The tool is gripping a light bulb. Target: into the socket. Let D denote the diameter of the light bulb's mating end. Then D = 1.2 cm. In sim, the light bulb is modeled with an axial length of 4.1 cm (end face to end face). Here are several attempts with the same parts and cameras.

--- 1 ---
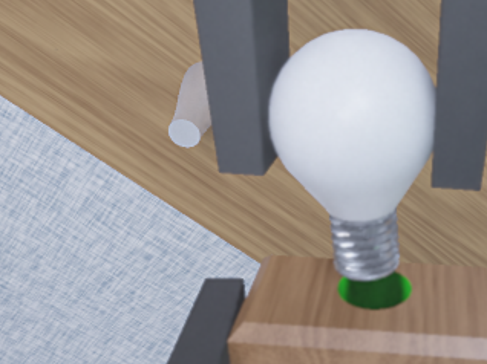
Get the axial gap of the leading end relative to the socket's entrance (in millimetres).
4.8 mm

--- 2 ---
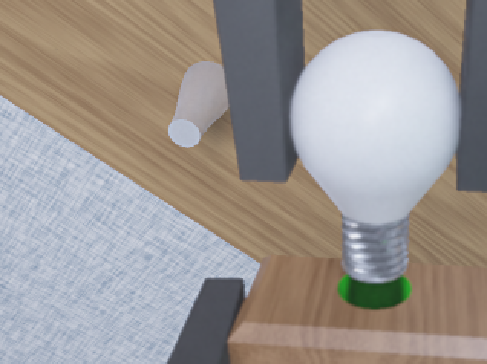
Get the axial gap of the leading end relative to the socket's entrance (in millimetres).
4.8 mm

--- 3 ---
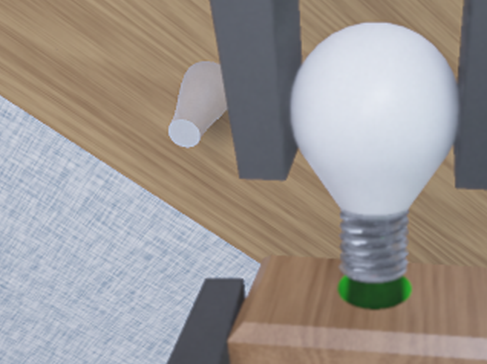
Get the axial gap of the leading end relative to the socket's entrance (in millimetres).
6.0 mm

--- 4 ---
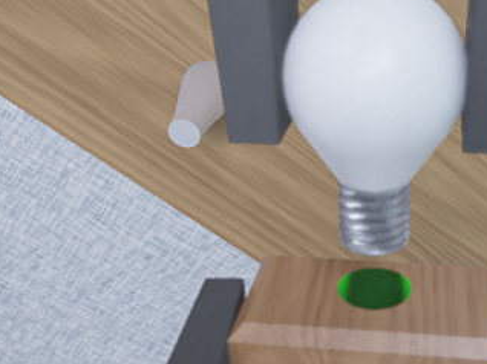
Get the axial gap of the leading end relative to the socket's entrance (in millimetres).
12.9 mm

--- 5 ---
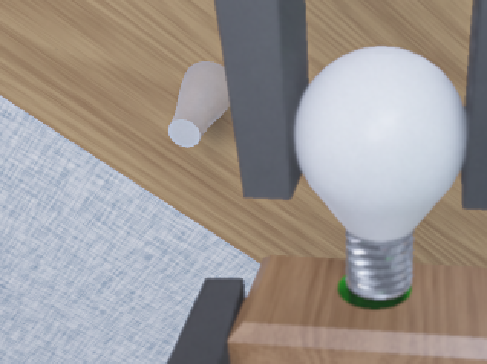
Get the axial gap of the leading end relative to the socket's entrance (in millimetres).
2.8 mm

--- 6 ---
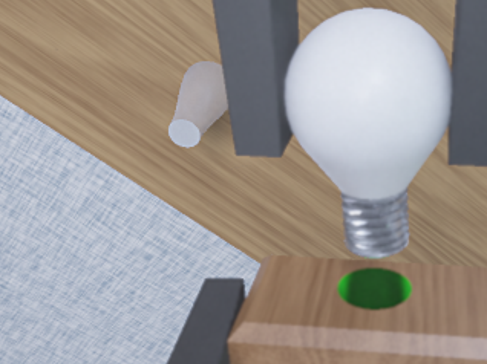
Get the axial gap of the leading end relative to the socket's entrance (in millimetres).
7.3 mm

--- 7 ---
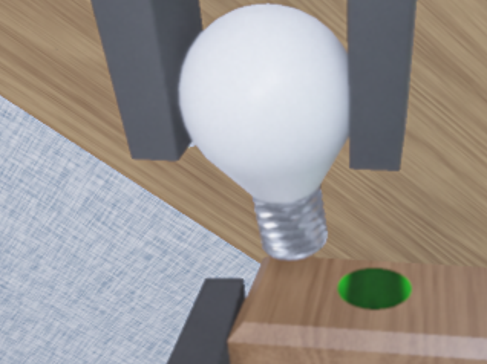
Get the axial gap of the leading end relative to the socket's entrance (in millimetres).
9.1 mm
